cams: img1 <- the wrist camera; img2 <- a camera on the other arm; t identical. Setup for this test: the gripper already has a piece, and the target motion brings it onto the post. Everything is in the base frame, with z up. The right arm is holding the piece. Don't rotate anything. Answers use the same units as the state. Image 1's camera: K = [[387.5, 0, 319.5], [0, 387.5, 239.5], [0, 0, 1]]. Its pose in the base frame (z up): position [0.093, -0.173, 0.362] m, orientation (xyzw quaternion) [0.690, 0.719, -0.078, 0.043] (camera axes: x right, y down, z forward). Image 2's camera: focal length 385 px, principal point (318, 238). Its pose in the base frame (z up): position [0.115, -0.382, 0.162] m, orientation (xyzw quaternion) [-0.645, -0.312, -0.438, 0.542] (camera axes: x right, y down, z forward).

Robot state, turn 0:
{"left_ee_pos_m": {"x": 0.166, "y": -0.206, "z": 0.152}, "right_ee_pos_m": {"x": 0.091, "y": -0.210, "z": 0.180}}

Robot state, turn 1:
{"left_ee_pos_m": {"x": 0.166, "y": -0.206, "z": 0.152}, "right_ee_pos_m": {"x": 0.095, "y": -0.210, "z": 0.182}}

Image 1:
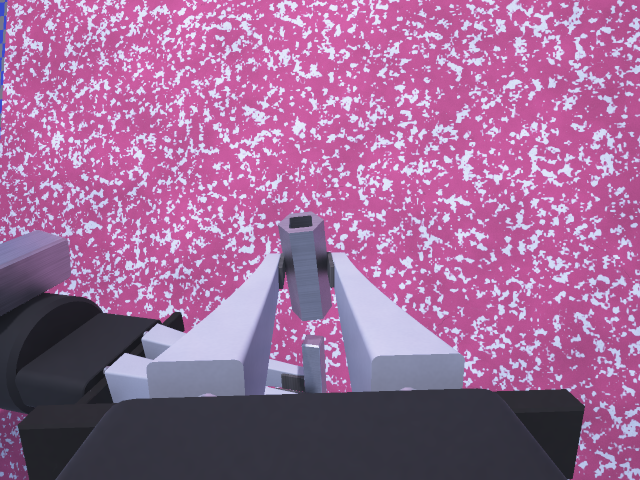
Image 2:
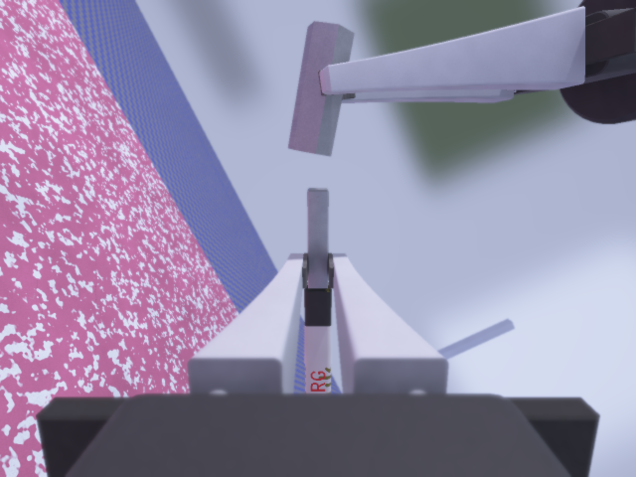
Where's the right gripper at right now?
{"x": 0.095, "y": -0.210, "z": 0.182}
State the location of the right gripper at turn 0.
{"x": 0.091, "y": -0.210, "z": 0.180}
